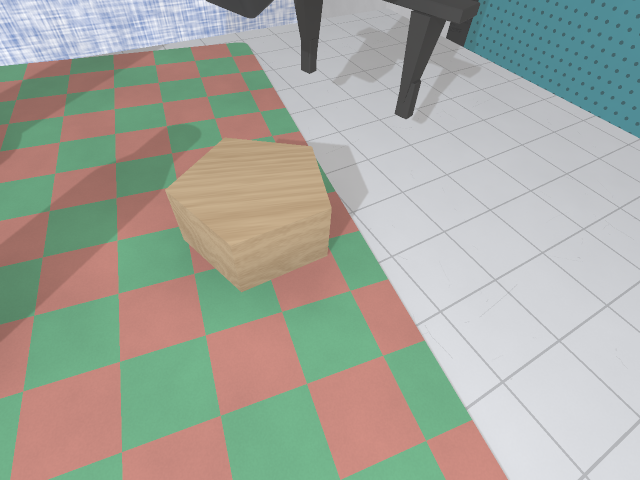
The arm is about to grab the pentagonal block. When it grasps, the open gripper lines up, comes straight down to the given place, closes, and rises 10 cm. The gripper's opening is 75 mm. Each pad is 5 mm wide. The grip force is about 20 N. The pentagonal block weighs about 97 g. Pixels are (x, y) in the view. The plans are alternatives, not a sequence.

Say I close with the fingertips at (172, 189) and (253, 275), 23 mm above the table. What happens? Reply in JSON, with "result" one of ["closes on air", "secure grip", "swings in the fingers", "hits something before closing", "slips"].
{"result": "secure grip"}

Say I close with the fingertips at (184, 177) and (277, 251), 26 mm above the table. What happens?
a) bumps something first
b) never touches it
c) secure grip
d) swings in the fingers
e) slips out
c
